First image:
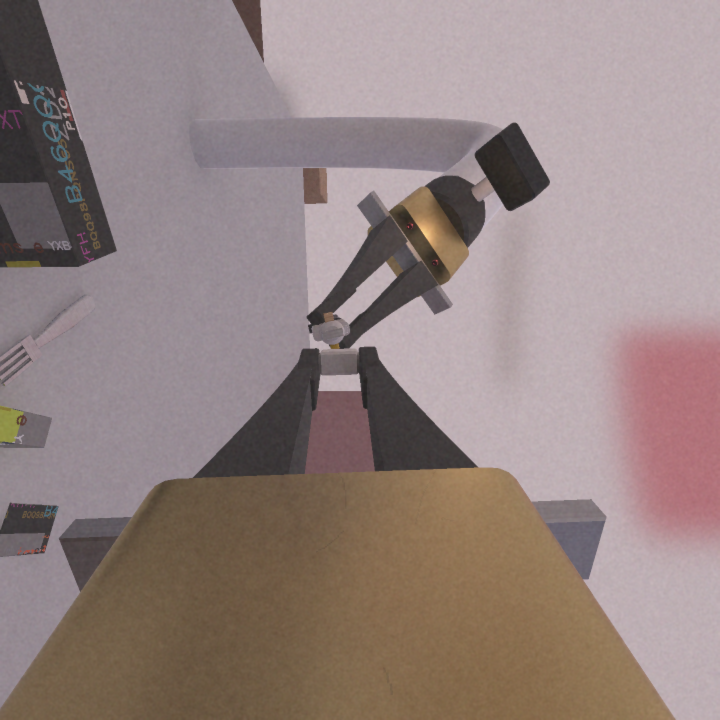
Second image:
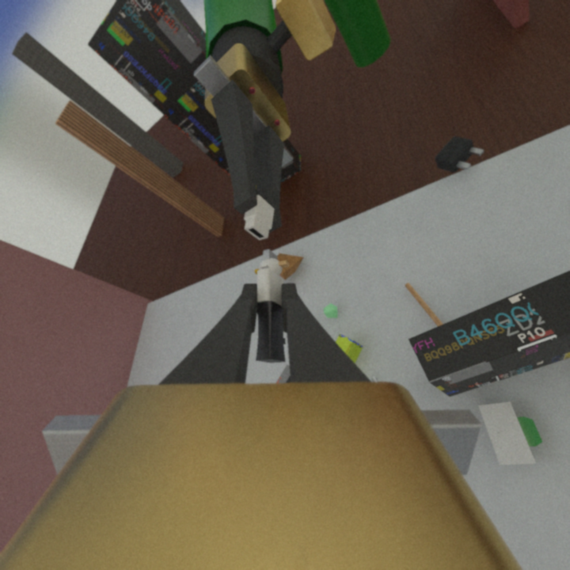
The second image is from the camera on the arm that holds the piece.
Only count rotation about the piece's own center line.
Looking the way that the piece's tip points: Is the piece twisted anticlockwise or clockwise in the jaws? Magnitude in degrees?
anticlockwise, 27°

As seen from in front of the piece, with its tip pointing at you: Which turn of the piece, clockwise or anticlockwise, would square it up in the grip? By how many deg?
anticlockwise, 27°

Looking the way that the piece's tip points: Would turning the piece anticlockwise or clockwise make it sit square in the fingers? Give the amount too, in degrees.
clockwise, 27°
